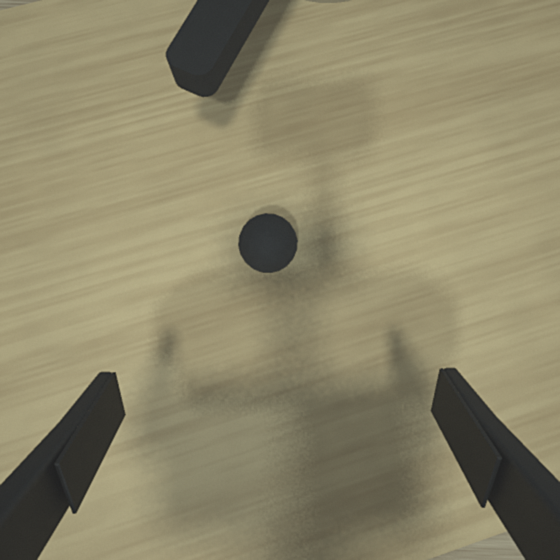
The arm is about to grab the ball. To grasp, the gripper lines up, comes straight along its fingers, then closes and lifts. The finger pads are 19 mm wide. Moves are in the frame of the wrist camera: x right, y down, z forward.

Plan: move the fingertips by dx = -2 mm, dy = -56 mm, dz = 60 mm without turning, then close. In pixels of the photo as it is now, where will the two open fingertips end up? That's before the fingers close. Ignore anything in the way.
[168, 246] and [381, 244]

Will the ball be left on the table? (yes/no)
no
